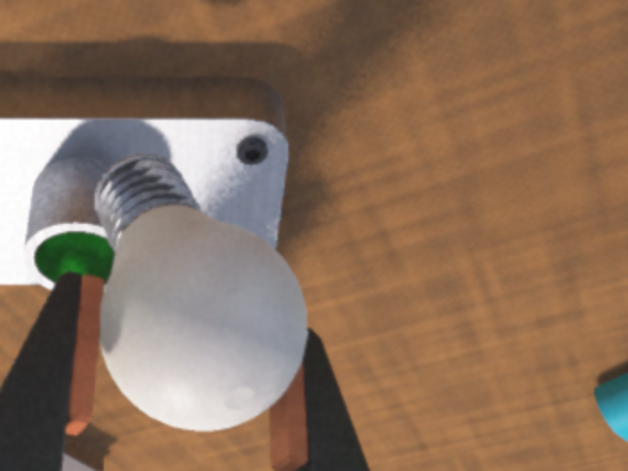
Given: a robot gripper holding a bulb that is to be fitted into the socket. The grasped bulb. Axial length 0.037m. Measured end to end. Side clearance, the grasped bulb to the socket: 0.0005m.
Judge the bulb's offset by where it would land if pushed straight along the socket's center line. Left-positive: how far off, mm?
-7.3 mm
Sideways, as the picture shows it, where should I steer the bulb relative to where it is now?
Further left
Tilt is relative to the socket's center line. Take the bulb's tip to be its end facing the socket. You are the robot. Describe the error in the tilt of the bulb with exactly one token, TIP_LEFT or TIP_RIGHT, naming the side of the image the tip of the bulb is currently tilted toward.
TIP_LEFT
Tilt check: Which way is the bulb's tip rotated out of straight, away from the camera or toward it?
The tip is rotated 12° away from the camera.
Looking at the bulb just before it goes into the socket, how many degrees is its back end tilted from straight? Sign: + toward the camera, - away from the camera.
+12°
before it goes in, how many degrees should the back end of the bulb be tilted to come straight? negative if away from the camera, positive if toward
-12°
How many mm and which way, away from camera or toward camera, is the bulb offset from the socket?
17.1 mm toward the camera.
